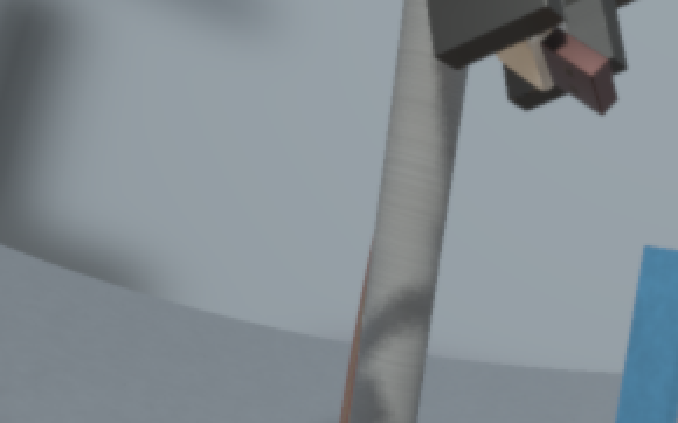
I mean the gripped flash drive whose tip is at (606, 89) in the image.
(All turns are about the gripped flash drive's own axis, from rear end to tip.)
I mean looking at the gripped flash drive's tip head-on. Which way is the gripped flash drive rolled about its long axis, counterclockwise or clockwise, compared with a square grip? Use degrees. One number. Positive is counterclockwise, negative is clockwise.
-22
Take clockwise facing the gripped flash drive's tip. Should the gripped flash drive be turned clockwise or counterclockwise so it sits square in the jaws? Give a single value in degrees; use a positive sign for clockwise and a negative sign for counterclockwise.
-22
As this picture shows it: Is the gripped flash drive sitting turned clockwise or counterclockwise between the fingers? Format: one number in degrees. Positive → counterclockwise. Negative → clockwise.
-22
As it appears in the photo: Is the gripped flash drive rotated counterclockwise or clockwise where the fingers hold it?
Clockwise
